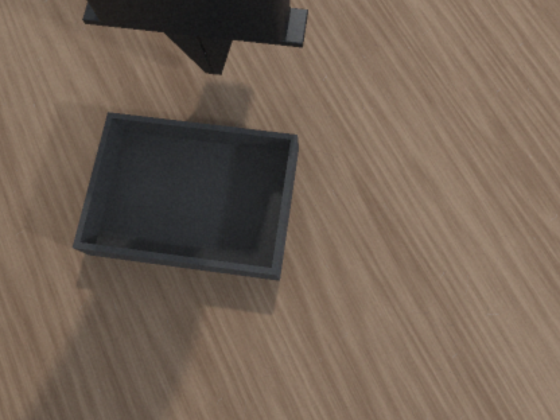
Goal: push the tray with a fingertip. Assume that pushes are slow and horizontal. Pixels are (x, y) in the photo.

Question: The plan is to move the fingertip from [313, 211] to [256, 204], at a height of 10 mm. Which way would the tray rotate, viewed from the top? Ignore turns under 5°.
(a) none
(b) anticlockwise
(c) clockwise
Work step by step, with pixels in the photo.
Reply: In the photo, it goes mostly left.
The center of mass is at [194, 197].
The push's line passes through the center of mass.
Pushing left, through the center of mass, slides it with almost no turn.
Answer: a
